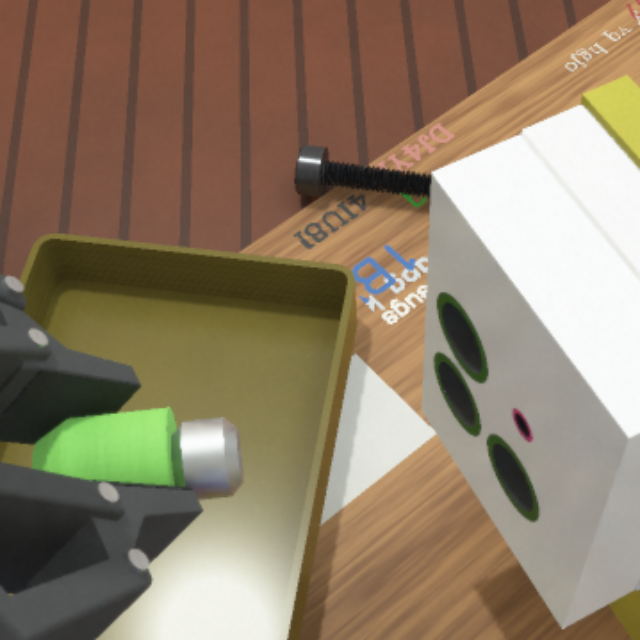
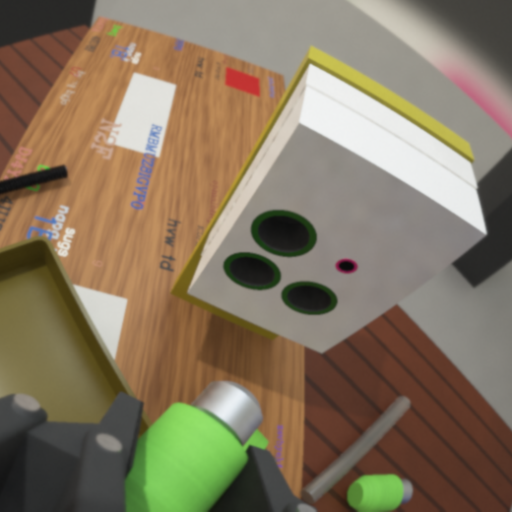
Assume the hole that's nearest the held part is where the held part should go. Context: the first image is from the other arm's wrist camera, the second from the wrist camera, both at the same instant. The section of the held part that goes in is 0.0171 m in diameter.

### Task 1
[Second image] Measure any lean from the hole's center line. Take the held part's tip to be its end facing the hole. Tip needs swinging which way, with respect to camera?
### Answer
Toward the camera.
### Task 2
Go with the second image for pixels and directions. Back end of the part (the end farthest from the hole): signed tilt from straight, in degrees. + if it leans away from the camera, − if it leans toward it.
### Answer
-7°
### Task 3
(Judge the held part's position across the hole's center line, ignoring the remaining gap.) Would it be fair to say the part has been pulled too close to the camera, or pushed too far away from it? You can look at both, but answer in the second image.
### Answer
pushed
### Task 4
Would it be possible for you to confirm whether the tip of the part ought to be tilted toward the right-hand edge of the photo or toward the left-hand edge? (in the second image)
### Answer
It ought to be tilted toward the left-hand edge.
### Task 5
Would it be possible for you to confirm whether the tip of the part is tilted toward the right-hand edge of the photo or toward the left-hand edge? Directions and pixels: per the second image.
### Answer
It is tilted toward the right-hand edge.
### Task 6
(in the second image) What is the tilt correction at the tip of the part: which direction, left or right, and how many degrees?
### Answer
Left, 20°
